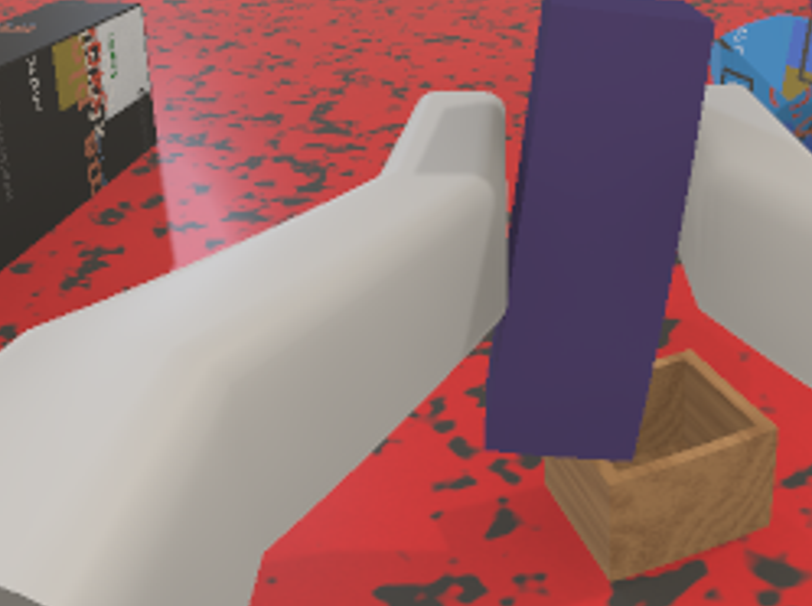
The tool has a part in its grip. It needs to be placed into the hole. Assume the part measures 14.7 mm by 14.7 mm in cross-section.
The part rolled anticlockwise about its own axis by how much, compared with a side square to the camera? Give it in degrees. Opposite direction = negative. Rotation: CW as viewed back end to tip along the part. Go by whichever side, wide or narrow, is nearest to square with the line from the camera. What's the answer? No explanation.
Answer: 8

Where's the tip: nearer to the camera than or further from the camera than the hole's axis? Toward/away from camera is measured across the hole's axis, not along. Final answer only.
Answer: Nearer

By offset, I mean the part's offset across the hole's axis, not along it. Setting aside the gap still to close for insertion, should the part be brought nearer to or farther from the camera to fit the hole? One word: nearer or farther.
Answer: farther

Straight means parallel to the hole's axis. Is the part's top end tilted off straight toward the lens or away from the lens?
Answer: Away from the lens, 5 degrees.

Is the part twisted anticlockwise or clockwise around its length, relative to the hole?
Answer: Clockwise

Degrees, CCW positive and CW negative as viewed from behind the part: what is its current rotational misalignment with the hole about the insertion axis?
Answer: -18°

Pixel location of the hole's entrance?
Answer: (654, 411)

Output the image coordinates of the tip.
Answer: (555, 419)

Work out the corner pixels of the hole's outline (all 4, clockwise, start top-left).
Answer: (558, 393), (685, 359), (756, 425), (617, 471)

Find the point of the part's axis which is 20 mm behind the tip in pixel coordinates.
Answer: (583, 258)

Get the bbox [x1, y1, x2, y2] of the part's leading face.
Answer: [483, 379, 632, 461]

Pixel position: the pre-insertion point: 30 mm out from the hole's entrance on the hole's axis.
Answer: (653, 184)

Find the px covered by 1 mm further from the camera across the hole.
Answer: 4.9

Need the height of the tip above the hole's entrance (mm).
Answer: 4.7

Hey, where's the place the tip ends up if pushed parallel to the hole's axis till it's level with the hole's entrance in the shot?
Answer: (556, 451)

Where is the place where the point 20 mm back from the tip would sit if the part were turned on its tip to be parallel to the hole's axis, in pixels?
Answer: (547, 263)
